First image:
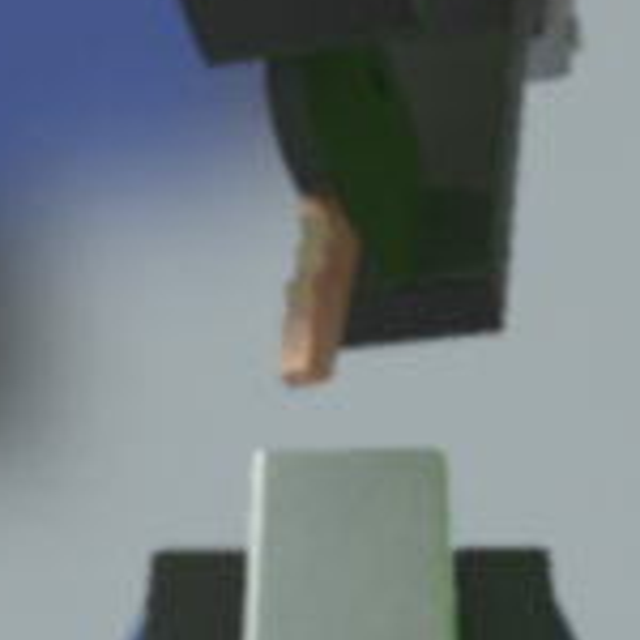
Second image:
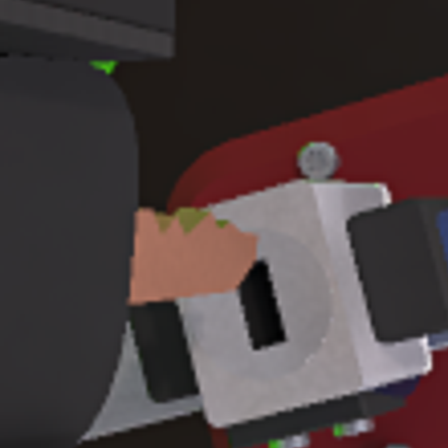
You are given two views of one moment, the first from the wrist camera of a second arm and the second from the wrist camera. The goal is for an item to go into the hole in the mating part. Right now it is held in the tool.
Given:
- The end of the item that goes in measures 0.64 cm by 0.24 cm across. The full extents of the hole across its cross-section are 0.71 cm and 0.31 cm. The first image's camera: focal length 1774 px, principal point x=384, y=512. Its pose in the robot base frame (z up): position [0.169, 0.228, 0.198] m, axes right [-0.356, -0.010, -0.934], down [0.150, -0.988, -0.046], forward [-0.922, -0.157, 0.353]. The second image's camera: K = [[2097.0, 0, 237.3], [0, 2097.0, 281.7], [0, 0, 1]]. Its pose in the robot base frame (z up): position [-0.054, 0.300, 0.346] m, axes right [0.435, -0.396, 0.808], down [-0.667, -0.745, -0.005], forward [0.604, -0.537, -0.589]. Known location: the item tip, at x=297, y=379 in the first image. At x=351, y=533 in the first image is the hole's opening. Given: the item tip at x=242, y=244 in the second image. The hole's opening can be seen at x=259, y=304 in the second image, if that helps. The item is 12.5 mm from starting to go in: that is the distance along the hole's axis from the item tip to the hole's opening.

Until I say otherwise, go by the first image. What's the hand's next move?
Tilt the item's tail end 7° to the left, pivoting on its tip. Twist it 22° anticlockwise, as seen from its tail end. Move the item 4.3 mm to the right and 4.0 mm further from the camera. Then push it straight in.

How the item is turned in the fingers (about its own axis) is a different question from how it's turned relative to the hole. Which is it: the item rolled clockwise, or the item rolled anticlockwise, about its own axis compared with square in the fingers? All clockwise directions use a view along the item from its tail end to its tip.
clockwise
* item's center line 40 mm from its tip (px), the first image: x=360, y=83
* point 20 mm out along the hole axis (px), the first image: x=351, y=352
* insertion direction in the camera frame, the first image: [0.01, 0.73, -0.68]
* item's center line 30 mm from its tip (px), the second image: x=29, y=262
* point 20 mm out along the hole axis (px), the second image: x=170, y=315
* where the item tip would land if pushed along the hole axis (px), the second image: x=293, y=242
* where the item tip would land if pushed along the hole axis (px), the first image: x=293, y=495
